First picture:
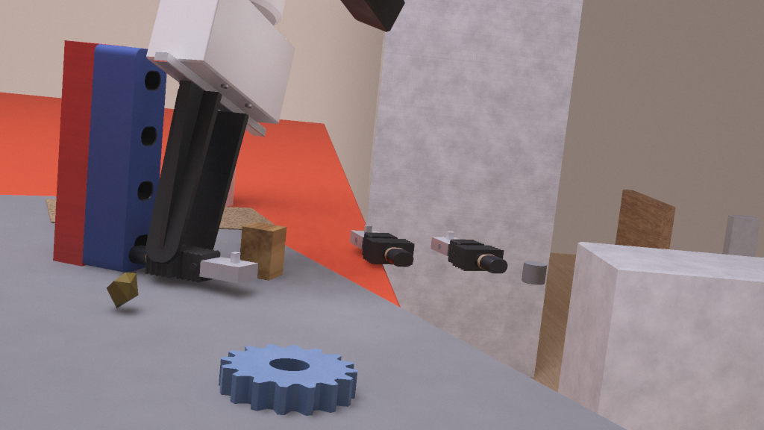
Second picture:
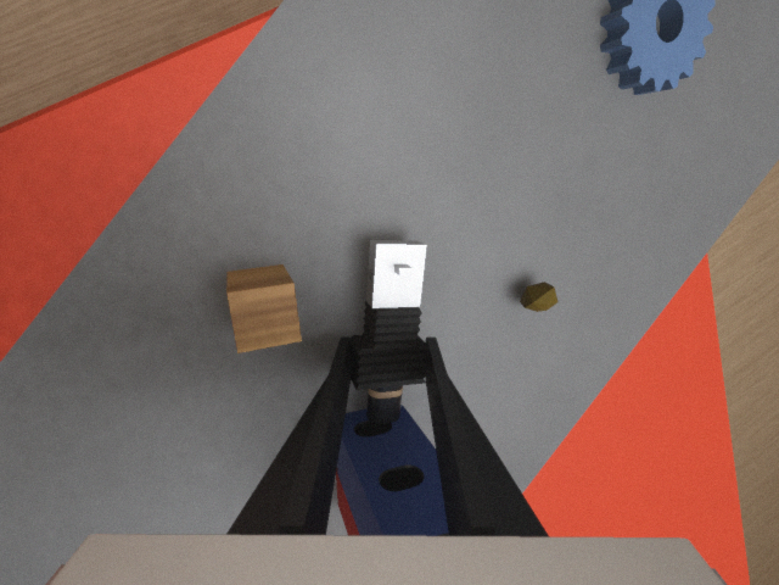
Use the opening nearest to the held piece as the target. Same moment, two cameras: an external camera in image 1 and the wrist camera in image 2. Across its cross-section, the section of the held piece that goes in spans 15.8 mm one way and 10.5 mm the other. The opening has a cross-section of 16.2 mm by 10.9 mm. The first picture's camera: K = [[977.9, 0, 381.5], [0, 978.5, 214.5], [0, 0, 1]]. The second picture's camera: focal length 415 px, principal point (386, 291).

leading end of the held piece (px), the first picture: (136, 253)
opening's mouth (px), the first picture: (142, 244)
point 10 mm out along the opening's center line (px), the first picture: (155, 246)
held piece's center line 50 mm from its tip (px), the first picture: (203, 265)
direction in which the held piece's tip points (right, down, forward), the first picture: [-0.90, -0.12, 0.41]
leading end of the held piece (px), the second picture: (383, 416)
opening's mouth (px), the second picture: (373, 427)
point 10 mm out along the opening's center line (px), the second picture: (372, 407)
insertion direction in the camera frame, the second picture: [0.02, 0.96, 0.28]
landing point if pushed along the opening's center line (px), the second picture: (383, 418)
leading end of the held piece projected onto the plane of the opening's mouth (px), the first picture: (135, 253)
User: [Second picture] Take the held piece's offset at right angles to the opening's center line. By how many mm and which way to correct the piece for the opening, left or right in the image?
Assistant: 4.8 mm left
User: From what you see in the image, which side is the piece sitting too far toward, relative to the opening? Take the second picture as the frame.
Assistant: The right
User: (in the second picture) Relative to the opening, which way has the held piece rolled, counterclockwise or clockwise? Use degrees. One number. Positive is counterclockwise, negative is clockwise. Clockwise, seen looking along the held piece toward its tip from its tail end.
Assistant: -2
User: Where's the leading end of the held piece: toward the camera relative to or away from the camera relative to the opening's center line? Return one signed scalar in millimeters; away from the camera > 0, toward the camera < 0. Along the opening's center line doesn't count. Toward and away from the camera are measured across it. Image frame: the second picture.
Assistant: +6.7
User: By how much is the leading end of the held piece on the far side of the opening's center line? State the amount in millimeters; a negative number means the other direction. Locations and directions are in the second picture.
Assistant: +6.7
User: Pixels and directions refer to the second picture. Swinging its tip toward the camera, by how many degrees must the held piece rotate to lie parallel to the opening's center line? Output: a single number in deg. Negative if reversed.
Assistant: 0
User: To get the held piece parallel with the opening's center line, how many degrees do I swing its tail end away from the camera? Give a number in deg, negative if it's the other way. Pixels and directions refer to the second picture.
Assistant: 0
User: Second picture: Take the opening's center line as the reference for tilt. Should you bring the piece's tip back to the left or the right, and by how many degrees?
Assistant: The right, 6°
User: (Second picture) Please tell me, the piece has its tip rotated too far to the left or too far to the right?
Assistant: Too far to the left.
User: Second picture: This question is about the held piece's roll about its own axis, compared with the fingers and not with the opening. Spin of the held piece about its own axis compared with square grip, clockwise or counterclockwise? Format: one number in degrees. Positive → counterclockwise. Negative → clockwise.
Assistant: +19
